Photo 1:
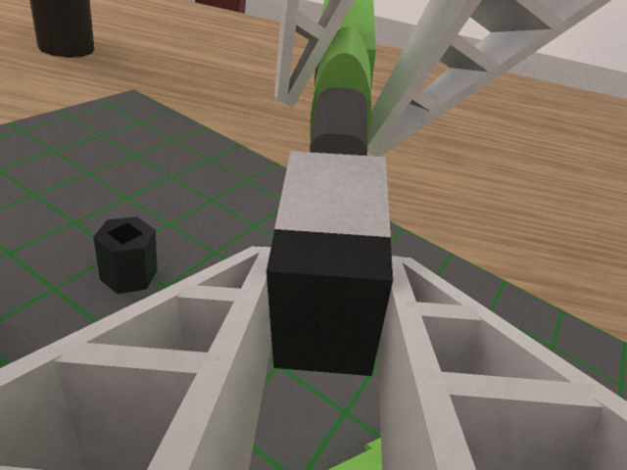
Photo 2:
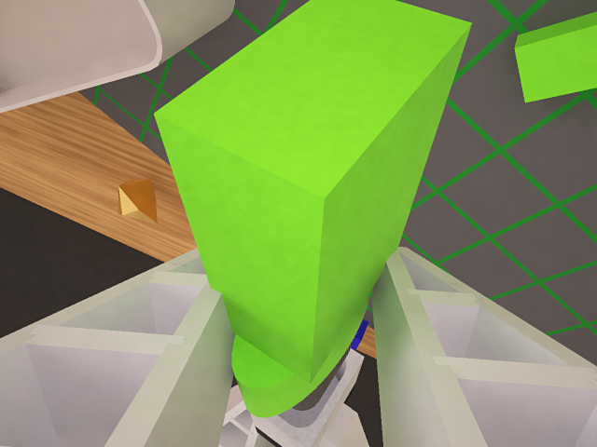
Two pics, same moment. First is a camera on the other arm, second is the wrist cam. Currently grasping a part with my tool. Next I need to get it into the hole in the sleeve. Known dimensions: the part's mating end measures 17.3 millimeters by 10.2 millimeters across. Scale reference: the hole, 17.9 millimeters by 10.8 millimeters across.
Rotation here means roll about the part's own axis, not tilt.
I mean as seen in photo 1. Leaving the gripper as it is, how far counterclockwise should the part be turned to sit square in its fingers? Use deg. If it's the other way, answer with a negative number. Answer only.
-30
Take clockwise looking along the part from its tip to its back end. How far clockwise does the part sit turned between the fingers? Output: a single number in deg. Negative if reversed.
-30
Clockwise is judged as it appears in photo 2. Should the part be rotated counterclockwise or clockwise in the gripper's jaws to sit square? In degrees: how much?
30° counterclockwise
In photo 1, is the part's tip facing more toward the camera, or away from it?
toward
